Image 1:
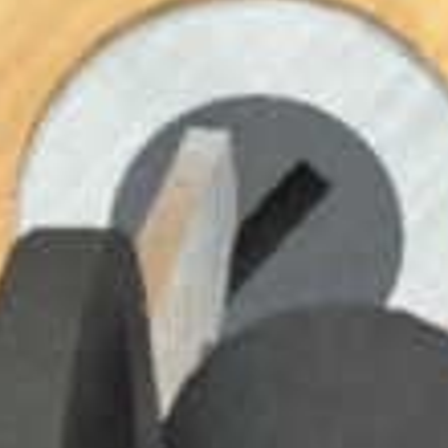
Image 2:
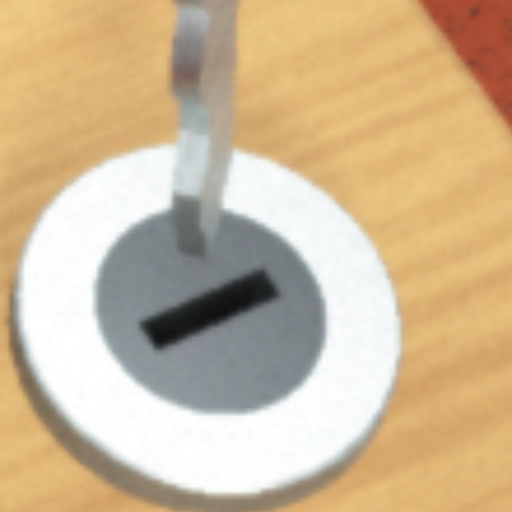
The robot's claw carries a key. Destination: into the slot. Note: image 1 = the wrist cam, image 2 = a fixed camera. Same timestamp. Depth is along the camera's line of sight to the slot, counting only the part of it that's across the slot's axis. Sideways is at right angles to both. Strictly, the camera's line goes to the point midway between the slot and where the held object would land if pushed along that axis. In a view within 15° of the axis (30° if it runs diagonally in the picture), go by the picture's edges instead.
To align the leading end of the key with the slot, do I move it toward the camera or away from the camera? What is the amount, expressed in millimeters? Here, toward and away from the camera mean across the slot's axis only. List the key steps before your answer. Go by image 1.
Image 1: tip at [216, 203], slot at [256, 238]
Image 2: tip at [197, 238], slot at [209, 309]
Let g be the gap along the axis, d the offset away from image 1's camera, and s the offset to the right in image 1
s ≈ -1.6 mm
In image 1 it looks -2.0 mm out along the axis: 0.32 g + 0.95 d + 0.02 s = -2.0
In image 2 it looks 4.0 mm out along the axis: 0.51 g - 0.85 d + 0.13 s = 4.0
Solving: g = 3.1 mm, d = -3.1 mm
Answer: away, 3.1 mm
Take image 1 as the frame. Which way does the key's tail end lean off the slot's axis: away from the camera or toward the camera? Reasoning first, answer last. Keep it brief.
Tip at [216, 203]
20 mm back along its center line: [164, 340]
If it were straight, that would be at [238, 352]
The difference has a component of 21.9 px toward the camera
At about 23.41 px/mm, that's 21.9 / 23.41 = 0.9 mm
Its tail end leans asin(0.9 / 20) = 3° that way, so its tip points away from the camera
Answer: toward
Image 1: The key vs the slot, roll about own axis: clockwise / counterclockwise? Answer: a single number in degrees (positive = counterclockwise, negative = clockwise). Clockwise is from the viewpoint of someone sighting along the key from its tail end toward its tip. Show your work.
Across its tip, its midline runs from [197, 203] to [235, 204]
Matched to the slot, that would run from [202, 190] to [230, 216]
So it's rolled about 42° counterclockwise
Answer: 42
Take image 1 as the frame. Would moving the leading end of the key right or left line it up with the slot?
right
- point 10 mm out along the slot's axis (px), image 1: [269, 307]
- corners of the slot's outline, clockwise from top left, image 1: [300, 157], [334, 185], [211, 320], [178, 291]
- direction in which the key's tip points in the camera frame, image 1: [0.17, -0.10, 0.98]
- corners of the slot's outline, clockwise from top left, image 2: [137, 323], [262, 267], [281, 296], [156, 352]
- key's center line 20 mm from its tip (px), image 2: [203, 49]
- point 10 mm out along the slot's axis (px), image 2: [235, 230]
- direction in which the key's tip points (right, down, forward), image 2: [0.09, 0.70, 0.71]
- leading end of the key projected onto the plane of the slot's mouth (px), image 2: [190, 261]
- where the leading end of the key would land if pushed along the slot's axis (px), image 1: [213, 185]
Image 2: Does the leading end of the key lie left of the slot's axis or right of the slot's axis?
left
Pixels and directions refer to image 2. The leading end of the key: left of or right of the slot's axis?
left
